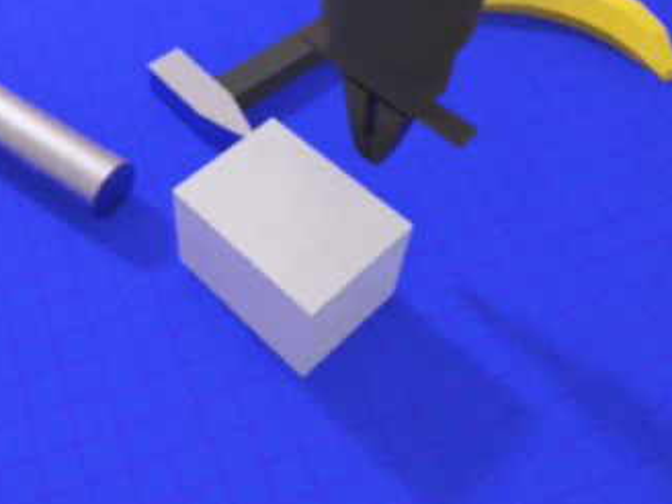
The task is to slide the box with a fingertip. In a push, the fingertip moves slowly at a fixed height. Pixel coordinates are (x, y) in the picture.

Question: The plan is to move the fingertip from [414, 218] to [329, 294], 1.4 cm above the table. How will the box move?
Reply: It slides, and turns clockwise by about 25° (seen from above).
